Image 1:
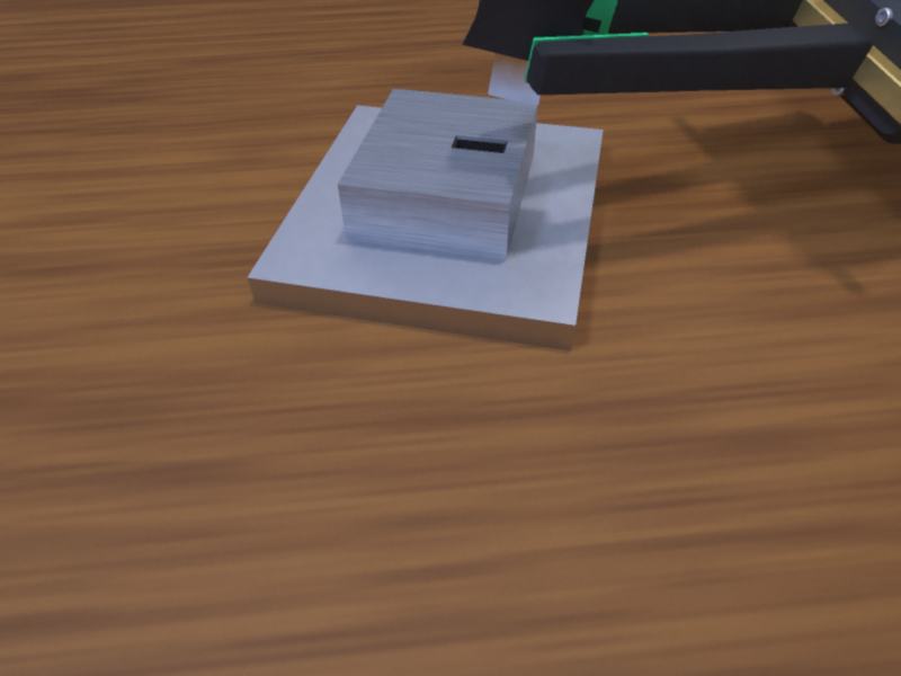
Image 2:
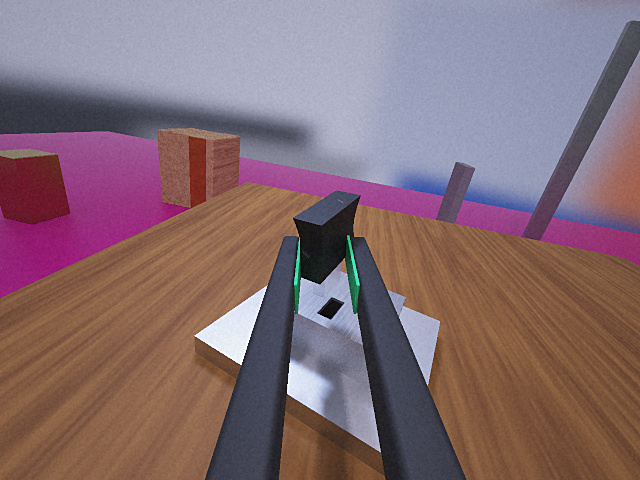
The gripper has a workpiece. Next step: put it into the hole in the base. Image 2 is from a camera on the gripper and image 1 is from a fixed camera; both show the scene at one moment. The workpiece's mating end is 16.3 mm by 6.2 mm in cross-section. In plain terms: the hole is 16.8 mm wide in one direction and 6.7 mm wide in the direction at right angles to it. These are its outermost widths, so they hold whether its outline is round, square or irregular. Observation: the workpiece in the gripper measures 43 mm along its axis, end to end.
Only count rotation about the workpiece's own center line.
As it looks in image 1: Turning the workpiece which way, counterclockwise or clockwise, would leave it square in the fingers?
Counterclockwise

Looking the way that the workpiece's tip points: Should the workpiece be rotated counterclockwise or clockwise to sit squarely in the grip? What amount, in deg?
30 degrees counterclockwise

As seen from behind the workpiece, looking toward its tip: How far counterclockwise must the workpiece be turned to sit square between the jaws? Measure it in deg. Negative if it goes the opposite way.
+30

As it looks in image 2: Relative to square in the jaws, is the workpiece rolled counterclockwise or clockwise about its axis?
Clockwise
